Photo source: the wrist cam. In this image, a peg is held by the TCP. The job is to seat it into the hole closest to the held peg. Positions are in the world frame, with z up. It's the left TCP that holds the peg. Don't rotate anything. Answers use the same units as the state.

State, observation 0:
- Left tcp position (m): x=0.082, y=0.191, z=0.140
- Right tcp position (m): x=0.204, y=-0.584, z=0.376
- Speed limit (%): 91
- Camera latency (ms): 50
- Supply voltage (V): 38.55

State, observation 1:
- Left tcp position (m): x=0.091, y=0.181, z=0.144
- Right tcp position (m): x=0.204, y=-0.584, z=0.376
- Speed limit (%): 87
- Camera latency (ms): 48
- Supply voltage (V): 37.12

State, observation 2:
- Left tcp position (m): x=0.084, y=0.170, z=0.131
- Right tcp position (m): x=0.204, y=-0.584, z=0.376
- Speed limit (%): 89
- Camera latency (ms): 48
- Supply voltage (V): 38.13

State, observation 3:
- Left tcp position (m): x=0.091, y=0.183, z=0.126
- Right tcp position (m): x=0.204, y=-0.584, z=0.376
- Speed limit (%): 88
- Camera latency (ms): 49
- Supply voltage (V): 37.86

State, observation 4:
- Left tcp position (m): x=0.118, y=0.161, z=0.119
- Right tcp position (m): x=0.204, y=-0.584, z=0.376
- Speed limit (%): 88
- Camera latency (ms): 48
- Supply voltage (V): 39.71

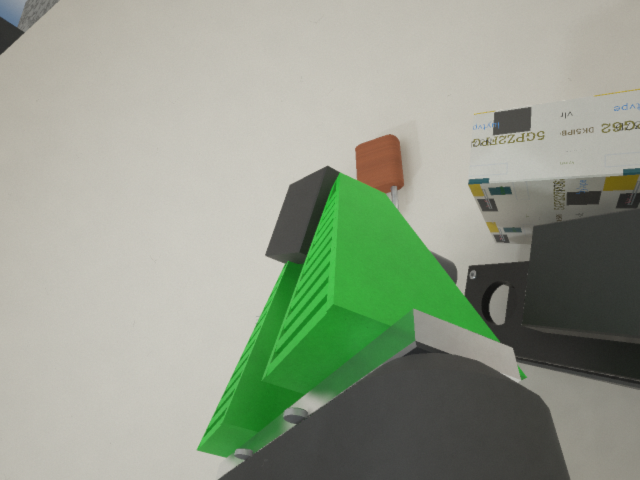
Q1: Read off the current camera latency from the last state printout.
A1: 48 ms
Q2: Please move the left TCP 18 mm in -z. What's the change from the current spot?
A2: x=0.000, y=0.000, z=-0.018
